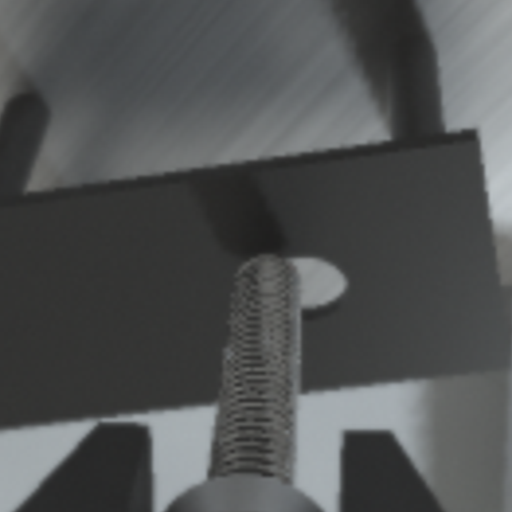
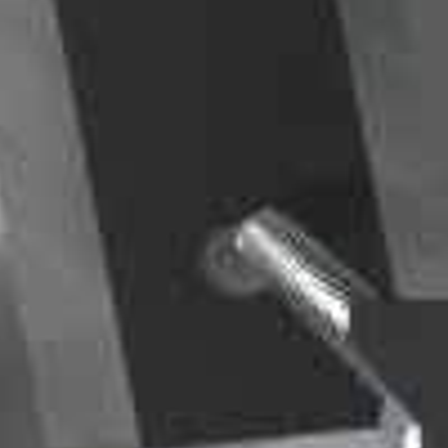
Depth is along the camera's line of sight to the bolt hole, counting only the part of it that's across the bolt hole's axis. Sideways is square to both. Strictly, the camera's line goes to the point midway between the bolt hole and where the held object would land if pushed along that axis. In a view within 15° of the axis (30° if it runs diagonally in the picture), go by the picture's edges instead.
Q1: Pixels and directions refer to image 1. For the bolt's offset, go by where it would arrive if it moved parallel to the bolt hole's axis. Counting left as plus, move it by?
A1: -3 mm
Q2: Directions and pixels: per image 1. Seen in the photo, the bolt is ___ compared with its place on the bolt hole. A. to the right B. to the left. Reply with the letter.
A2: B
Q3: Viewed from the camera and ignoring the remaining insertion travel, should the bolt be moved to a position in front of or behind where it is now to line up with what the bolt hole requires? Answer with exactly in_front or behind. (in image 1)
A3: behind
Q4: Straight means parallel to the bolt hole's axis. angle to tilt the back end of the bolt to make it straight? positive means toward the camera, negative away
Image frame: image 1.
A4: -13°
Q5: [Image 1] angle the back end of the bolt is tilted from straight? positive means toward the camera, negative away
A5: +13°
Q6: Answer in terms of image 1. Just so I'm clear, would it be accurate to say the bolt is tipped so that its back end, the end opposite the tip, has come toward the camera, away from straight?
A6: Yes
